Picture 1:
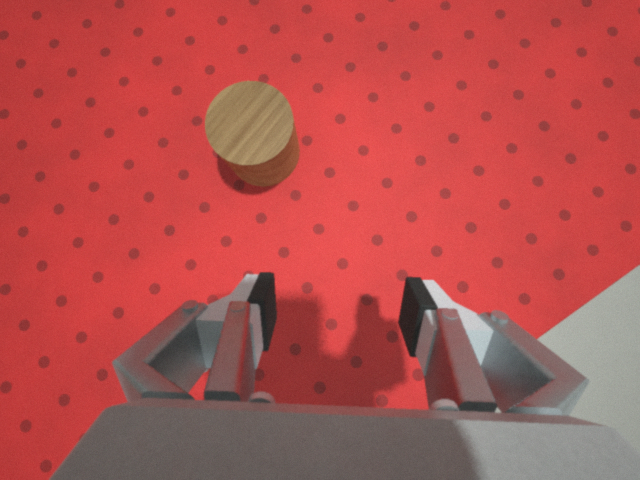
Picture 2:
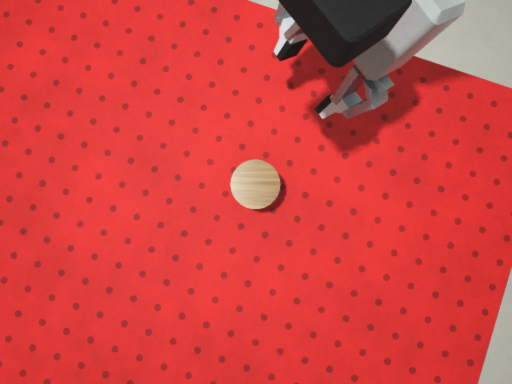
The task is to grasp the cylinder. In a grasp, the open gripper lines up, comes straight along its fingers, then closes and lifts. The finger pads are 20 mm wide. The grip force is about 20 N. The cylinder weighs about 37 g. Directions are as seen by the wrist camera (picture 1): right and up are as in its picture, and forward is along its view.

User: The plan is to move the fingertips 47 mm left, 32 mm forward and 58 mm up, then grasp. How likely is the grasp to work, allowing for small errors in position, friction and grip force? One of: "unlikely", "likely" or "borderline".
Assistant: unlikely
